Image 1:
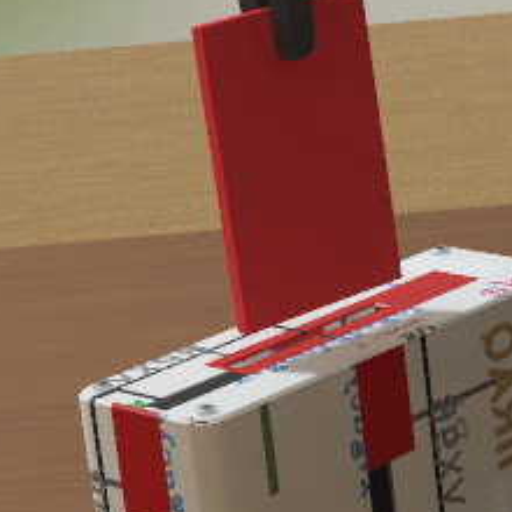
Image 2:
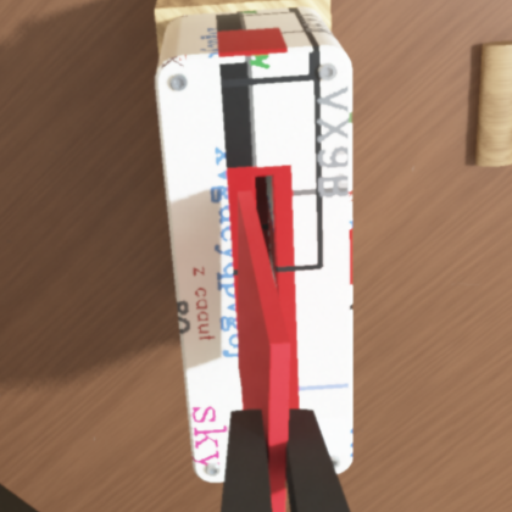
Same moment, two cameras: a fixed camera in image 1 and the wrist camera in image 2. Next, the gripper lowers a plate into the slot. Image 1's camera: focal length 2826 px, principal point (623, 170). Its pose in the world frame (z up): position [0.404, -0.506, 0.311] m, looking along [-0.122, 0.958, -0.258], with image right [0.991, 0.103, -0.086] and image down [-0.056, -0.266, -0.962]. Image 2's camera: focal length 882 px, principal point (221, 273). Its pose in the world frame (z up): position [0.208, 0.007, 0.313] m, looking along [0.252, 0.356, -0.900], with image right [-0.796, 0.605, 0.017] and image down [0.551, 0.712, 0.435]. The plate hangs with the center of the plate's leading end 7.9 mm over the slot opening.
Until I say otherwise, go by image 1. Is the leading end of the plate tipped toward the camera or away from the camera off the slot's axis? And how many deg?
toward, 2°
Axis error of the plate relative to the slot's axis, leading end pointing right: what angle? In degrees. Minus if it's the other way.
+2
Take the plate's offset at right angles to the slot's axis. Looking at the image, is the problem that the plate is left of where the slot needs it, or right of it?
It's right of it.
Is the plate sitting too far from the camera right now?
No
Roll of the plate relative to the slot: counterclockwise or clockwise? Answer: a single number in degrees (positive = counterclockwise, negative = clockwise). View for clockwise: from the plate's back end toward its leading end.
-3
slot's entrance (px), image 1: (308, 334)
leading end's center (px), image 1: (322, 305)
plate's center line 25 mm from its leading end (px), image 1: (306, 197)
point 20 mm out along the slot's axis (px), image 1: (298, 250)
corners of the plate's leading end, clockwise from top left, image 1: (238, 334), (393, 276), (402, 277), (247, 335)
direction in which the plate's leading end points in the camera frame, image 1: [0.12, 0.97, 0.23]
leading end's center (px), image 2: (244, 281)
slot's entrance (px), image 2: (267, 267)
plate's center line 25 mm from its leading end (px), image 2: (253, 333)
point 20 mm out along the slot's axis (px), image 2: (273, 304)
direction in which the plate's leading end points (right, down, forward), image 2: [-0.06, -0.43, 0.90]
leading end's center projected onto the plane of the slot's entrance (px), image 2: (242, 267)
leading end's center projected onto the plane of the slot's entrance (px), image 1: (326, 338)
